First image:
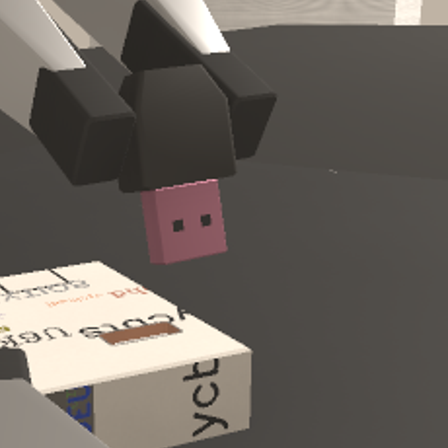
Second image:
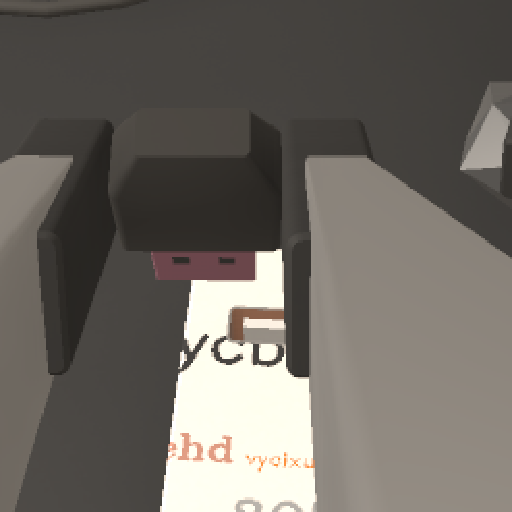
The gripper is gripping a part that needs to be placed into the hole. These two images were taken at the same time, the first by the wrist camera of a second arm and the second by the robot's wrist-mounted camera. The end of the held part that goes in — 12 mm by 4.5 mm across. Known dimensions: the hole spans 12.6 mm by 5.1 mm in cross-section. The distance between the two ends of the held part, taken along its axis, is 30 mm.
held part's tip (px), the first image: [189, 258]
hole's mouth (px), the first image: [139, 333]
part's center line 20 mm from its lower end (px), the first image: [171, 135]
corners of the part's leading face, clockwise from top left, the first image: [150, 264], [211, 251], [228, 251], [165, 265]
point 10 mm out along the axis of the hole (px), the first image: [139, 274]
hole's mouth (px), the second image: [279, 326]
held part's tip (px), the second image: [206, 264]
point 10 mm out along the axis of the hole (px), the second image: [279, 278]
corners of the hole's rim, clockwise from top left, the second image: [232, 308], [329, 312], [328, 344], [228, 340]
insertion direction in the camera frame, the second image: [0.00, 0.78, 0.63]
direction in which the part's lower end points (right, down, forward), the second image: [-0.01, 0.61, 0.80]
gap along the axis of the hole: 11.5 mm
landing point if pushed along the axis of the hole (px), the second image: [211, 320]
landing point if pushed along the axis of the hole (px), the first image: [188, 324]
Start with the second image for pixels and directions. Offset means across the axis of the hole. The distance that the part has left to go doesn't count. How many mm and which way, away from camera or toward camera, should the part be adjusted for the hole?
1.4 mm toward the camera.
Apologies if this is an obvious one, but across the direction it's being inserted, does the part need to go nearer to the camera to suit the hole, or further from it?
nearer
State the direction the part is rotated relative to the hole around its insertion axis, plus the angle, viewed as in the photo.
counterclockwise, 3.8°
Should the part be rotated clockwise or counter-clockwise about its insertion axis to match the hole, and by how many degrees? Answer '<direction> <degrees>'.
clockwise 3.8
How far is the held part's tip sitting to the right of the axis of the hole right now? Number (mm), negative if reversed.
-8.7
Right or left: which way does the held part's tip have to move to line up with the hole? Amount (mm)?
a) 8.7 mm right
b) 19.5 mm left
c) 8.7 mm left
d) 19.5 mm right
a
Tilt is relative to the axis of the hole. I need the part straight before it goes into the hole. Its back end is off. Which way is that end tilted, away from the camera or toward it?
Toward the camera.
